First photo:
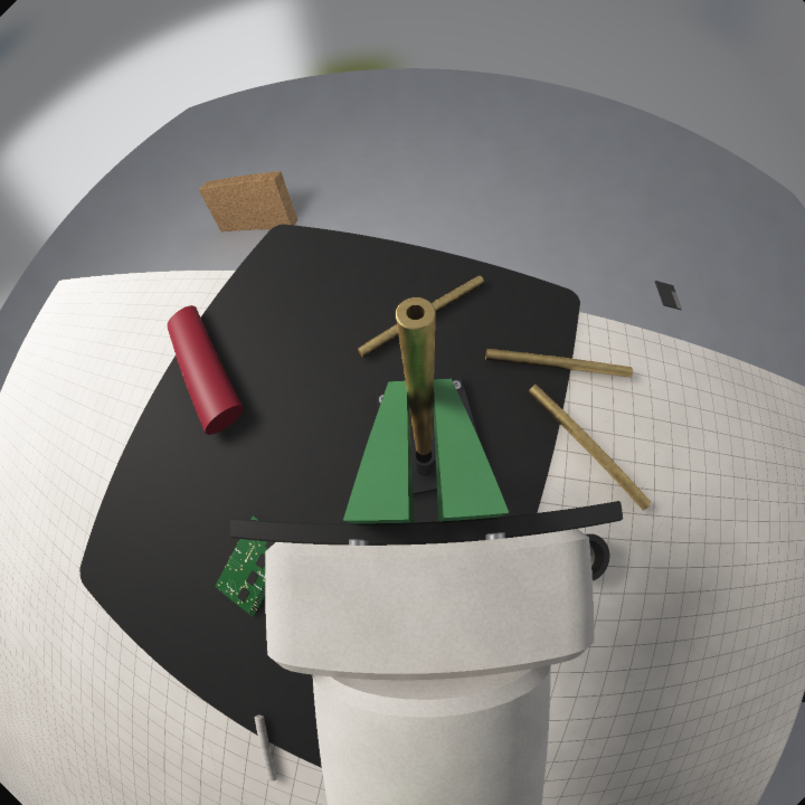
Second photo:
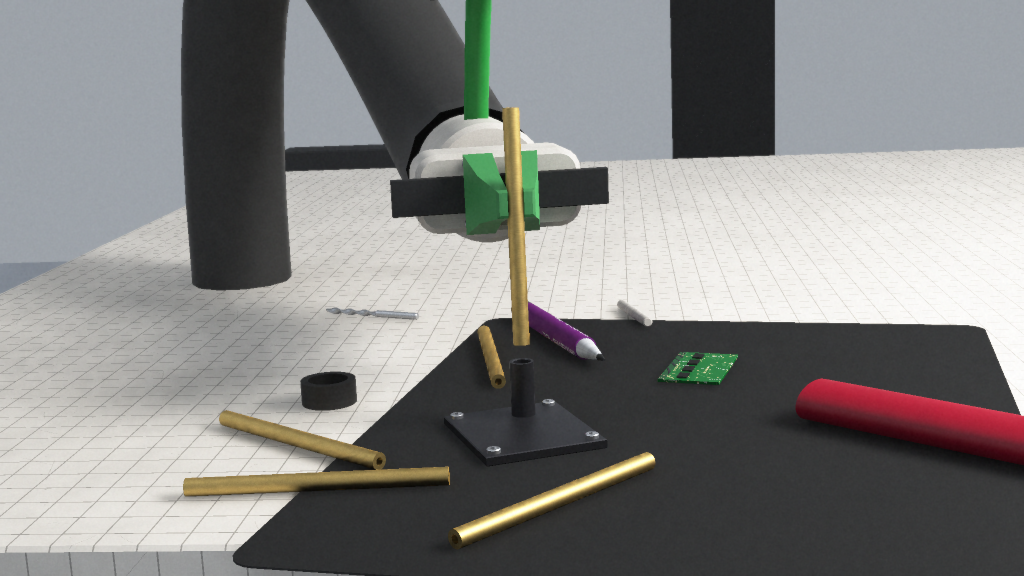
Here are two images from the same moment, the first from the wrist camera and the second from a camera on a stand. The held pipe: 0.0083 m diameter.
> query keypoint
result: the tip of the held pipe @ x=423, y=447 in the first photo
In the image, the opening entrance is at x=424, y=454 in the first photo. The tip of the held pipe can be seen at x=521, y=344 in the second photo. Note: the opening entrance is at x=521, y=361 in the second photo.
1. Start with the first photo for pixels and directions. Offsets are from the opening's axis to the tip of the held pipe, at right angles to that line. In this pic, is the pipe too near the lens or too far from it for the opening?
Too far
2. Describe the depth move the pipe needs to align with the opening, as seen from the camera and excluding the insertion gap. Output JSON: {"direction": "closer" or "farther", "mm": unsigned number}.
{"direction": "closer", "mm": 2}
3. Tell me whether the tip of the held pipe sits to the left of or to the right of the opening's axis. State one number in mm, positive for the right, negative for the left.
0
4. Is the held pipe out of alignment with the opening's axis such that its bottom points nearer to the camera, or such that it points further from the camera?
further
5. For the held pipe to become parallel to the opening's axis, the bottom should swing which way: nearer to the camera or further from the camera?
nearer
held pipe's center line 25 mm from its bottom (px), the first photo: x=422, y=434
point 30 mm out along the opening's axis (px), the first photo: x=423, y=438
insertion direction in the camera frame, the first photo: [0.05, 0.41, 0.91]
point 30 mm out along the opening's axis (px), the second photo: x=519, y=303
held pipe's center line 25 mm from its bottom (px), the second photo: x=519, y=294
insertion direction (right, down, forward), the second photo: [0.04, 0.98, 0.21]
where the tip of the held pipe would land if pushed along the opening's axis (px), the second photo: x=522, y=361
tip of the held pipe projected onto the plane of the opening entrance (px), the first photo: x=423, y=451
